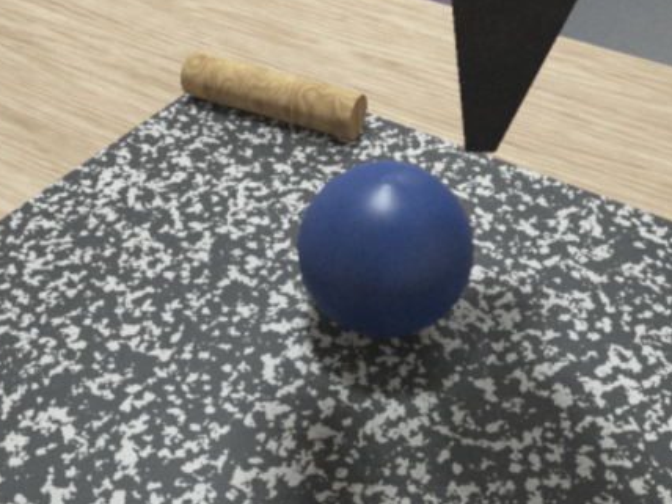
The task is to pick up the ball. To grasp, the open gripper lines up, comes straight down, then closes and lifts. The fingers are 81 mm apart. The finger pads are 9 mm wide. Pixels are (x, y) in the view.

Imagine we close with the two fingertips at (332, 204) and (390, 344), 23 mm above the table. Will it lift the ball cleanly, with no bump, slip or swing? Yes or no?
Yes
